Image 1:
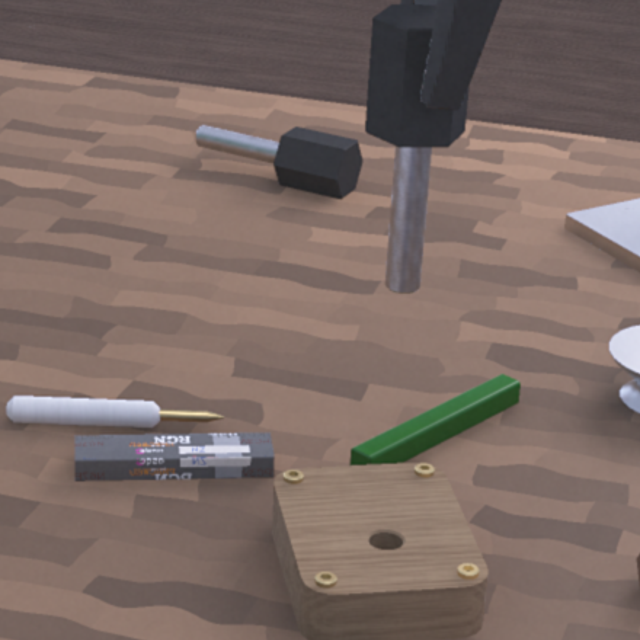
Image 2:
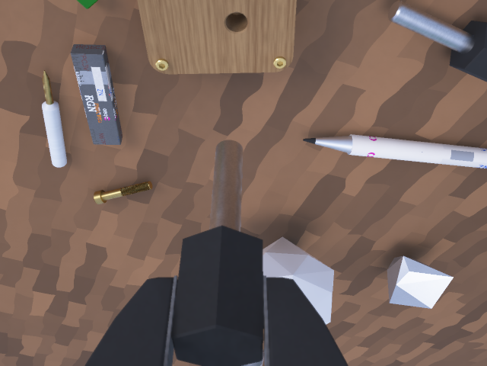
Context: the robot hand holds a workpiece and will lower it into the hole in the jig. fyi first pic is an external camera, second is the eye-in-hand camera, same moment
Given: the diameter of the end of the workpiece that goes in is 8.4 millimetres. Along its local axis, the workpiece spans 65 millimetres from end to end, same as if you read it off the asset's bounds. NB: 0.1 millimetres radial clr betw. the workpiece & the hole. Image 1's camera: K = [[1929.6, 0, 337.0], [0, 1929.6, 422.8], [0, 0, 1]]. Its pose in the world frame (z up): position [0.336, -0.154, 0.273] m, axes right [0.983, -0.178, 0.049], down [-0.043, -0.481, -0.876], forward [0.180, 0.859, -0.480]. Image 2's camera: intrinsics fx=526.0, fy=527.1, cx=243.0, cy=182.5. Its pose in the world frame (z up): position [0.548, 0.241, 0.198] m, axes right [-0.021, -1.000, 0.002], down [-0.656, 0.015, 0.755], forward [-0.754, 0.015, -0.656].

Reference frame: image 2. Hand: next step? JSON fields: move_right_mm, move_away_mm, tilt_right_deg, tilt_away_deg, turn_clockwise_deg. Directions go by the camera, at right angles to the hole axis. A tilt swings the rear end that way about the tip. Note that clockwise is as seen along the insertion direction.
{"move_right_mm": 1.7, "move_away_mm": -0.2, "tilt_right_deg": 1, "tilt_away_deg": 1, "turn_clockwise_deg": 0}

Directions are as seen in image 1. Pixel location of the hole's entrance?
(386, 539)

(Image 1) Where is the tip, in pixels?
(402, 287)

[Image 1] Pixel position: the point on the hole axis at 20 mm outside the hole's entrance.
(391, 470)

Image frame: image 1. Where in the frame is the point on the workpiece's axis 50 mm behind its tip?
(419, 81)

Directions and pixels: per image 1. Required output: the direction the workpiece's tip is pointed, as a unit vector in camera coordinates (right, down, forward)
[-0.06, 0.89, 0.46]

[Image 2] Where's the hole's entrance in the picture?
(236, 23)

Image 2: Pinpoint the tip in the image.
(229, 148)

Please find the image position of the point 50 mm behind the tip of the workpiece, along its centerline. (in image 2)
(221, 292)

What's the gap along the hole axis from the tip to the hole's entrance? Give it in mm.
68.7 mm

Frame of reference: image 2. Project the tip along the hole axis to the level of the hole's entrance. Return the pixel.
(232, 23)

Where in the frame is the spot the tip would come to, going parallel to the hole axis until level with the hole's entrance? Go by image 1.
(384, 536)

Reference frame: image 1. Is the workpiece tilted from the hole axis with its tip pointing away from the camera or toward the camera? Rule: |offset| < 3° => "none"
none
